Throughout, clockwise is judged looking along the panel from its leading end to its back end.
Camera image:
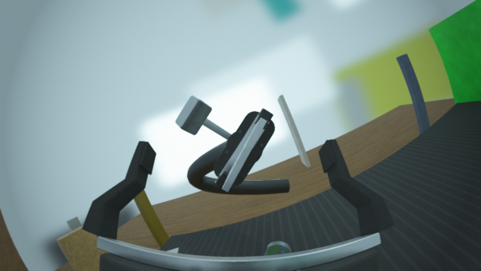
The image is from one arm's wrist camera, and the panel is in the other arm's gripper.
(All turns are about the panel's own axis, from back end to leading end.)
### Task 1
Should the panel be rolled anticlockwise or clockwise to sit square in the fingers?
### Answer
Clockwise
